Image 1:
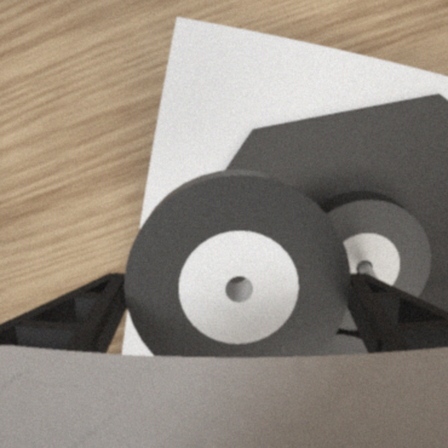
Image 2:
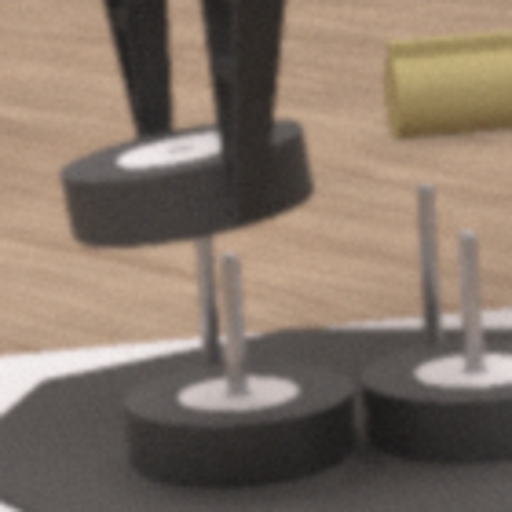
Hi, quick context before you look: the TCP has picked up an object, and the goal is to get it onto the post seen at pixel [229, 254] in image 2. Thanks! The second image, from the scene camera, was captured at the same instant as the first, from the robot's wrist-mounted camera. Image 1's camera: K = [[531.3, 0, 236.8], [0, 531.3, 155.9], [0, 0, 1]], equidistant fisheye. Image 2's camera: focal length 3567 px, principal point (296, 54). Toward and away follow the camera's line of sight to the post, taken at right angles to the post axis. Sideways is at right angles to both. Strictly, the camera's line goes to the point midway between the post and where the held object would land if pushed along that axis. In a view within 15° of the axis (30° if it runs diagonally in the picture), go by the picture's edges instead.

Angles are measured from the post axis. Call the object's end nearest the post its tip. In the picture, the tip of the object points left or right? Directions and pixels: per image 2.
right
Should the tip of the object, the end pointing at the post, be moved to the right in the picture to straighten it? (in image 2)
No
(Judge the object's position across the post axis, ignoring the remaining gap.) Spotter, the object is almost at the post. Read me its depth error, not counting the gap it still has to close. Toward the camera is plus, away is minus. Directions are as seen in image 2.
+43 mm
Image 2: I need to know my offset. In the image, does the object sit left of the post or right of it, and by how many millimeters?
Left of it, 6 mm
